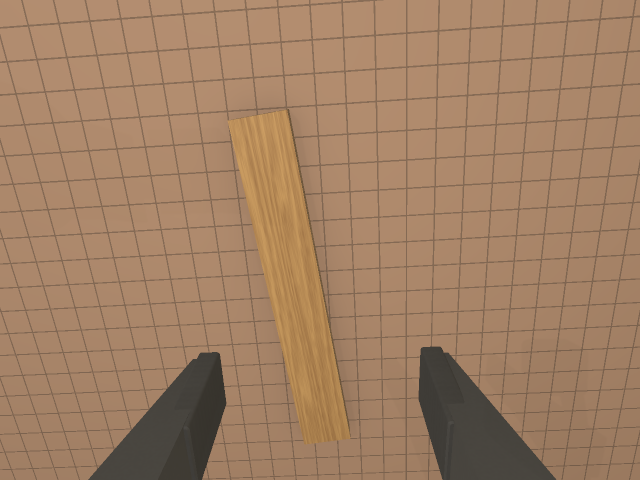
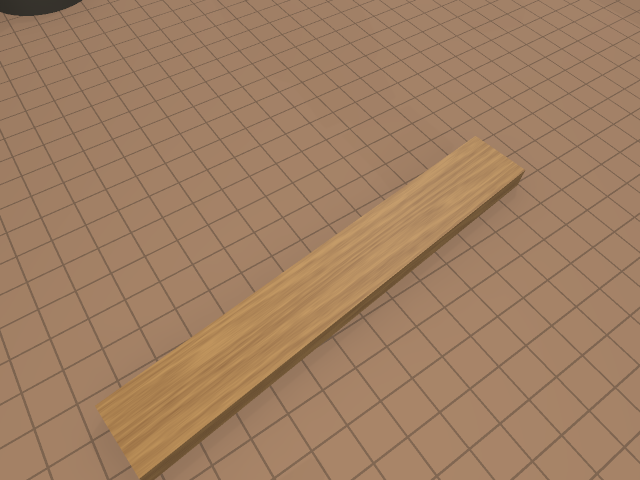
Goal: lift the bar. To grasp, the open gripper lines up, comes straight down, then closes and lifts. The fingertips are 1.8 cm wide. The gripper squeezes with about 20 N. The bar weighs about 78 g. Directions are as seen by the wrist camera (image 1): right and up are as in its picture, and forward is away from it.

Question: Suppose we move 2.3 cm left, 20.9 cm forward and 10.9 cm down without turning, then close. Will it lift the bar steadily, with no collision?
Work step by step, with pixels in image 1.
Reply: Open fingertips: (252, 430) and (331, 428)
Their height above the table: 0.7 cm
Way in: a finger hits the bar at (338, 424).
Answer: No
